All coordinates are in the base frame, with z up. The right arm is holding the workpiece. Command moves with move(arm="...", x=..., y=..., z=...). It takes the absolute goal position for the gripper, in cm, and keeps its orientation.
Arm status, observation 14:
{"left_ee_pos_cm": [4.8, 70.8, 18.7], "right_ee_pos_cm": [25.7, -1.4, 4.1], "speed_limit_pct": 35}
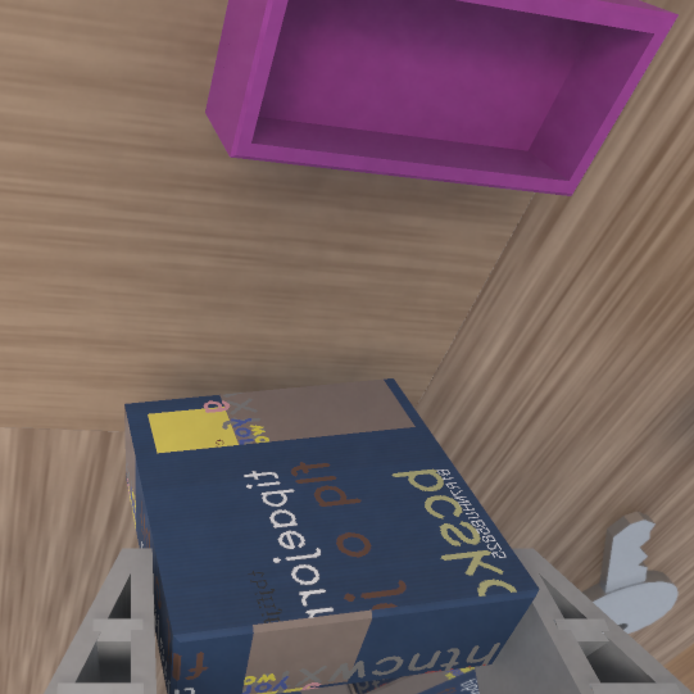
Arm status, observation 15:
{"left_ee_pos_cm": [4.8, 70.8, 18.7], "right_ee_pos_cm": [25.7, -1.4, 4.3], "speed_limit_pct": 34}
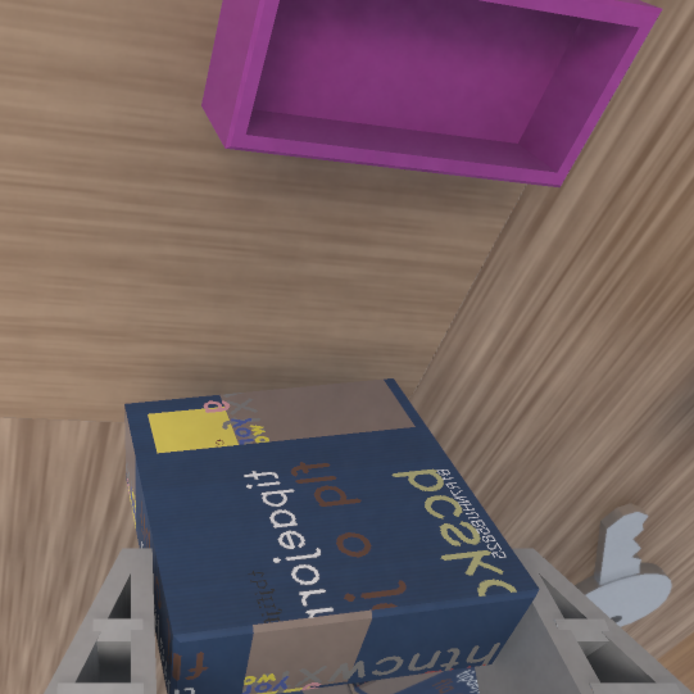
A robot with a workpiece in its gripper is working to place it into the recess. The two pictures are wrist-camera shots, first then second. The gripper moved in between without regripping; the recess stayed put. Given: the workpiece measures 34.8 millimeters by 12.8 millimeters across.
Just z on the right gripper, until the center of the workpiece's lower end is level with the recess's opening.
move(arm="right", x=25.7, y=-1.4, z=3.9)
